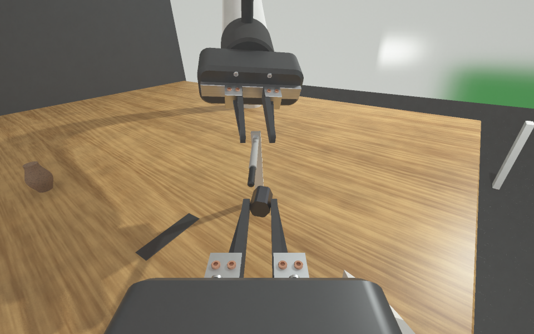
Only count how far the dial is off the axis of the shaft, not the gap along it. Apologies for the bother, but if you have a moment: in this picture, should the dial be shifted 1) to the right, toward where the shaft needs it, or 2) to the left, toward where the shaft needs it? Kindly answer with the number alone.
2

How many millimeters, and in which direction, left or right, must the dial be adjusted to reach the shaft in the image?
10.4 mm, left

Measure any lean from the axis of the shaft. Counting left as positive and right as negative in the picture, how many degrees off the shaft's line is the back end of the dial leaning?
7°

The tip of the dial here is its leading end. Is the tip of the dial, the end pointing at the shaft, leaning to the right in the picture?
Yes

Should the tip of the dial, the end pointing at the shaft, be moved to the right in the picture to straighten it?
No

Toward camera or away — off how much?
4.7 mm away from the camera.

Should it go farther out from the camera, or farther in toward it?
Farther in toward the camera, 4.7 mm.
